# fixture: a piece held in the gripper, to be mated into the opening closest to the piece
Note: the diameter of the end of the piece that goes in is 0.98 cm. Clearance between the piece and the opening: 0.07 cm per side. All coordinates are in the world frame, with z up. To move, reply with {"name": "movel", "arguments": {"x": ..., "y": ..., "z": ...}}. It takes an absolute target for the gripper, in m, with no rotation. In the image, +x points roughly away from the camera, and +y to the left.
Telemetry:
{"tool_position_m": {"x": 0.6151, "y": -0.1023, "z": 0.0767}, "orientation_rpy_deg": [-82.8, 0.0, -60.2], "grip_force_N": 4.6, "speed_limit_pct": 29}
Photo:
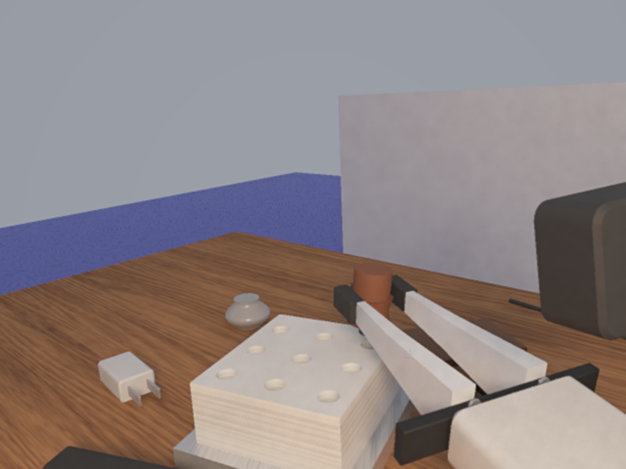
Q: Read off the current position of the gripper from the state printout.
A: {"x": 0.6151, "y": -0.1023, "z": 0.0767}
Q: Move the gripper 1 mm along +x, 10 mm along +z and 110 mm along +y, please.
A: {"name": "movel", "arguments": {"x": 0.6161, "y": 0.0077, "z": 0.0867}}
